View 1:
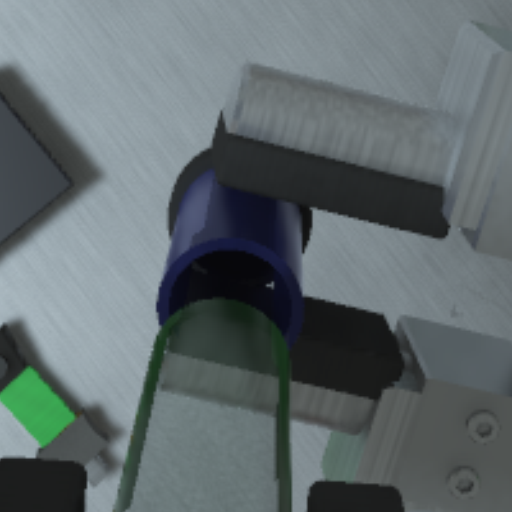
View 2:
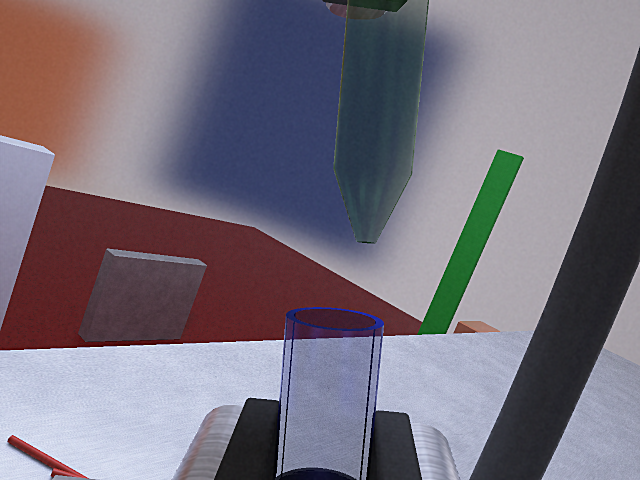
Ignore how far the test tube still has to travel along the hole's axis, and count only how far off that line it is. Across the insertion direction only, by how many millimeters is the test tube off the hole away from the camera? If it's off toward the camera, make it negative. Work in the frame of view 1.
-4.2 mm
